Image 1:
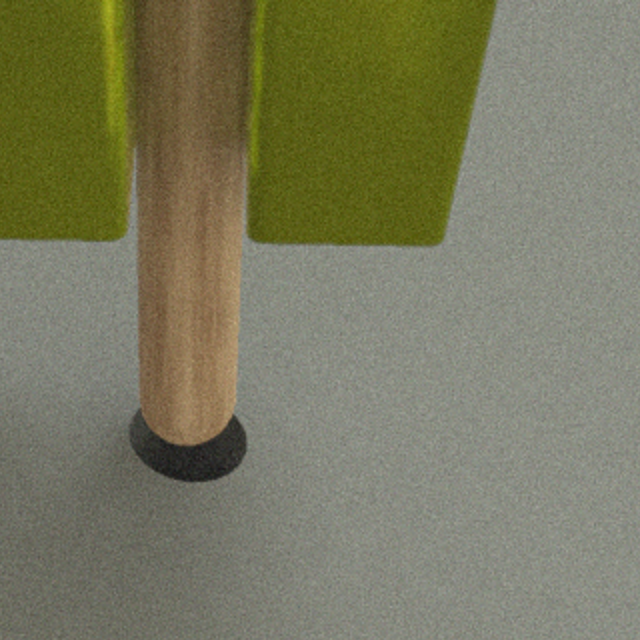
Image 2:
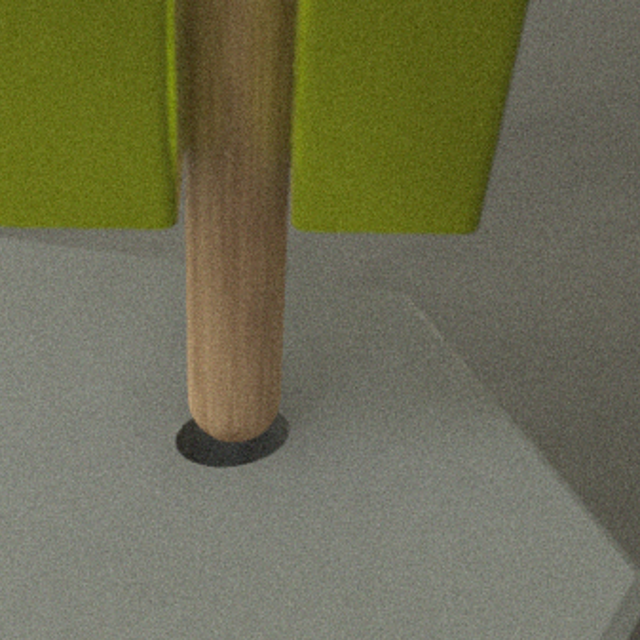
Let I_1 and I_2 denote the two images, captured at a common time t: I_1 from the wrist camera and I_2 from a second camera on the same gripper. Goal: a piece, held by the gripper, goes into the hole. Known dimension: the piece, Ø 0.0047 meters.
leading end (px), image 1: [186, 433]
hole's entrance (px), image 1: [188, 437]
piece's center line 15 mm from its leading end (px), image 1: [190, 161]
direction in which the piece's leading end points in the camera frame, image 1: [0.01, 0.71, 0.71]
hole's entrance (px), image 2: [232, 434]
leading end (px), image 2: [233, 430]
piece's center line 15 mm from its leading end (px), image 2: [237, 170]
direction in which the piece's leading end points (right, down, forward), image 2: [0.01, 0.71, 0.71]
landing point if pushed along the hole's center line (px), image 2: [234, 434]
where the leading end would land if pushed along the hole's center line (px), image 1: [186, 436]
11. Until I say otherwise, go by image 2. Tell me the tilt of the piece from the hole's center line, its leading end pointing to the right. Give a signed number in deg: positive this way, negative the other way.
-7.0
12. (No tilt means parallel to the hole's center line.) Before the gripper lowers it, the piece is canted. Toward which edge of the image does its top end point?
Right
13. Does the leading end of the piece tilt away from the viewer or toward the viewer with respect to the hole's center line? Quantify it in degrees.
8.4 degrees away
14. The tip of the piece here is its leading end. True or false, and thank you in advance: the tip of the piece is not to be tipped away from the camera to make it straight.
True
